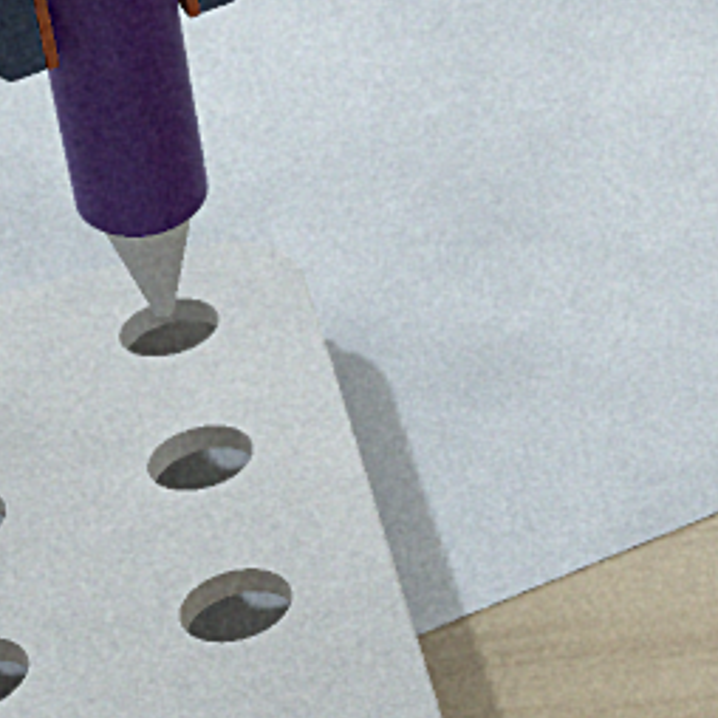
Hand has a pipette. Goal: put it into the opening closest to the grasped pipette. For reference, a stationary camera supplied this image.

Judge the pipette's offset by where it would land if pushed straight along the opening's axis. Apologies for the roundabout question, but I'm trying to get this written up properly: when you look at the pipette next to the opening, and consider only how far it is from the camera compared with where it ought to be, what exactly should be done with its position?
Move it farther from the camera
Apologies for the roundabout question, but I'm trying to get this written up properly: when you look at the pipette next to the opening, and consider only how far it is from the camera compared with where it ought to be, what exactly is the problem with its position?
It's too close to the camera
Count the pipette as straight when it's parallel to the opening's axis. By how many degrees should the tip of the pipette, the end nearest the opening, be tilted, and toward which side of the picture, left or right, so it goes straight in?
3° to the right
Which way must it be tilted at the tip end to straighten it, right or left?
right
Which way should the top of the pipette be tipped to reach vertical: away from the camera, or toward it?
away
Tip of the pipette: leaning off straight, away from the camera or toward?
Away
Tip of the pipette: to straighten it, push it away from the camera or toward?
Toward
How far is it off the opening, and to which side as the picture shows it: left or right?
0.7 mm to the right
